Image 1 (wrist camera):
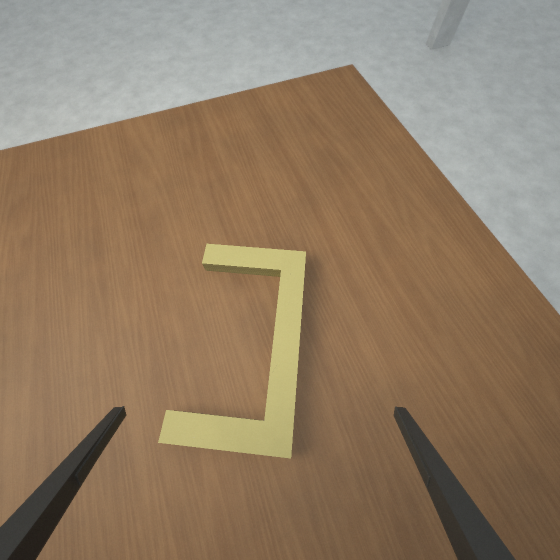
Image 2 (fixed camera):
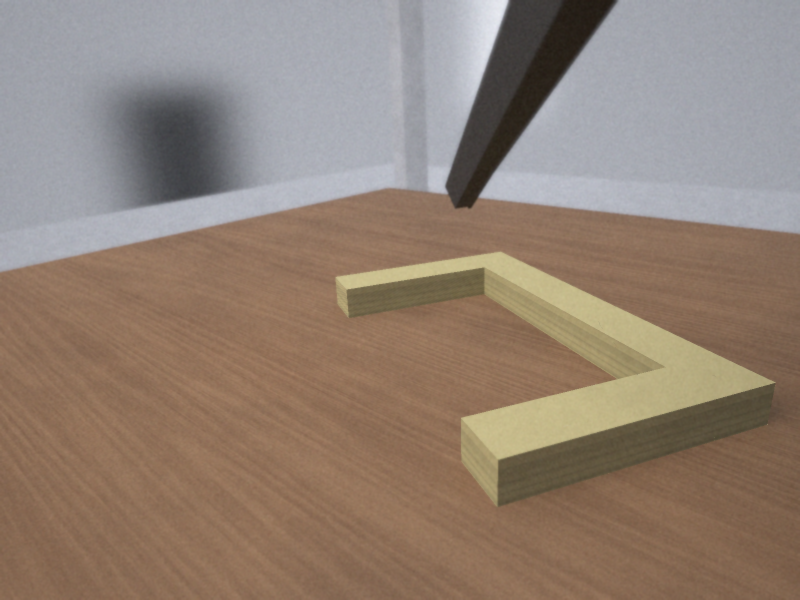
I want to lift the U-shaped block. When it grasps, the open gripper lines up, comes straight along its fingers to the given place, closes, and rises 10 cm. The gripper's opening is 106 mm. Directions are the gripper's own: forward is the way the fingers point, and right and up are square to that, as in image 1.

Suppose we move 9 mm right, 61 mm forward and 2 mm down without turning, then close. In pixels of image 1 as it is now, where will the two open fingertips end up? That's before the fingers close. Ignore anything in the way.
[193, 334] and [372, 334]

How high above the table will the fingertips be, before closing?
12 mm

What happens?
It slips out as the fingers close.

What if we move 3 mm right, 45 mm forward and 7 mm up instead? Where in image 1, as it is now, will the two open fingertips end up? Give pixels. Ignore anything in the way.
[171, 336] and [370, 335]

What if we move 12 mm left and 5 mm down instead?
[99, 421] and [363, 421]

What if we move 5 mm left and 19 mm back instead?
[81, 453] and [399, 454]

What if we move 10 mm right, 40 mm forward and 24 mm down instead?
[188, 389] and [380, 389]

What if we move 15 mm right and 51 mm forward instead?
[197, 341] and [387, 341]
